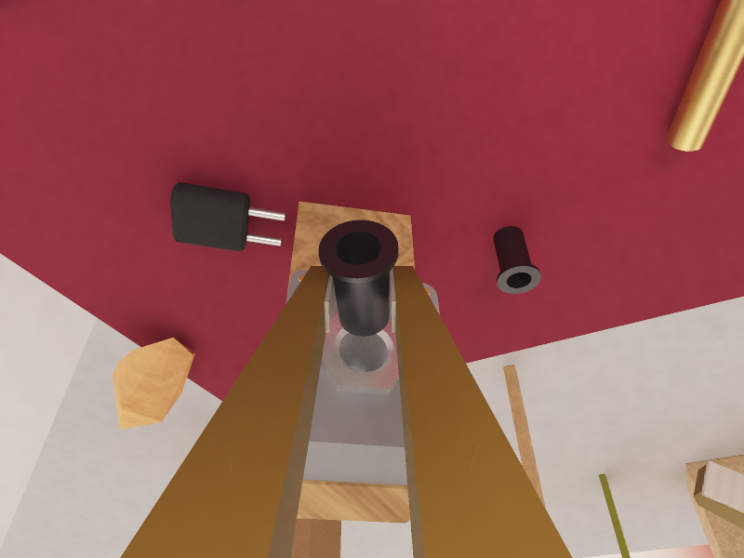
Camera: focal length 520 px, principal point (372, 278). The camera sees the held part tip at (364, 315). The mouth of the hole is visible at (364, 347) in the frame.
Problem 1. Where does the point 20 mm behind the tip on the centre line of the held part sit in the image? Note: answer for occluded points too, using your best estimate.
(360, 275)
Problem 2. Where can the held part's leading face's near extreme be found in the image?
(358, 336)
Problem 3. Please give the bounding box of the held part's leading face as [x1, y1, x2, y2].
[339, 295, 389, 336]
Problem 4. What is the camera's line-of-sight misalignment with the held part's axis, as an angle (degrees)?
36
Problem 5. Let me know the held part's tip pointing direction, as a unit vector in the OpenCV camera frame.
[0.04, 0.64, 0.76]
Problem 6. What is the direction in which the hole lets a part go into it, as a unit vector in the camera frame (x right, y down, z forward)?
[-0.17, 0.64, 0.75]
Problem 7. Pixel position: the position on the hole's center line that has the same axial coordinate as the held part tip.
(370, 327)
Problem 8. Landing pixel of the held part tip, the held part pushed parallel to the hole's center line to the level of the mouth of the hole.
(359, 334)
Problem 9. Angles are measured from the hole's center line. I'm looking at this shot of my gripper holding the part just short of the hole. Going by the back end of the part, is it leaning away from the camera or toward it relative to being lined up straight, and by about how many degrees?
Toward the camera, 3°
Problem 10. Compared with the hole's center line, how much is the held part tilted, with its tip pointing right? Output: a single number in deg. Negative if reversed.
12
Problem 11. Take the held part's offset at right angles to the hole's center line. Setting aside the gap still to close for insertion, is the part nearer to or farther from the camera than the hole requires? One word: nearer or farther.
farther
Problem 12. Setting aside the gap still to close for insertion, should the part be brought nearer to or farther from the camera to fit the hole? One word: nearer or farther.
nearer
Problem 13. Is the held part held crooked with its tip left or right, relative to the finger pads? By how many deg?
2° right
